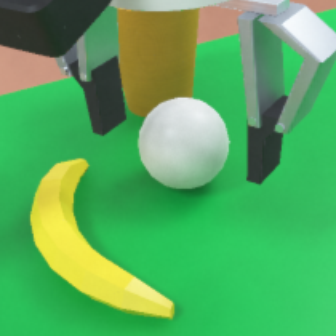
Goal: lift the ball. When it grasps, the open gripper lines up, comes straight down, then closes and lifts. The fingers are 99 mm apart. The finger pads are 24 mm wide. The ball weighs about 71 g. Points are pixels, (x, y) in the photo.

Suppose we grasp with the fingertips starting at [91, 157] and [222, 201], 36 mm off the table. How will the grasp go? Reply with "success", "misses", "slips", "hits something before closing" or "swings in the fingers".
misses
